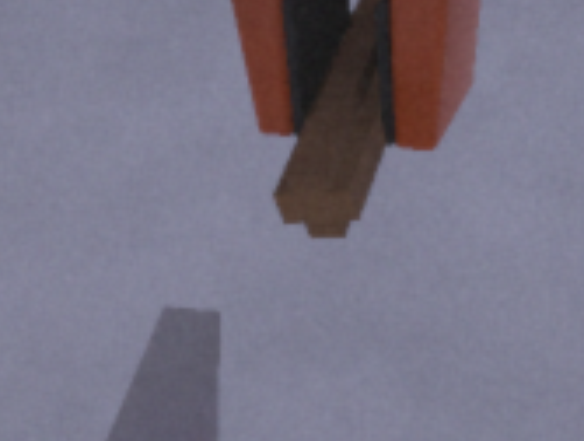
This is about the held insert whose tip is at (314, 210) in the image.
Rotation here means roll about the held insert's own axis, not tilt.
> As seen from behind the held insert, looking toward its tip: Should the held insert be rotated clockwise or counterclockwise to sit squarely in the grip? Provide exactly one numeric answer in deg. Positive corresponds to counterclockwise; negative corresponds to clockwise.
+9.8
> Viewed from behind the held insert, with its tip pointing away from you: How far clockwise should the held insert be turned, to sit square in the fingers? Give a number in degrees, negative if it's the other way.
-9.8
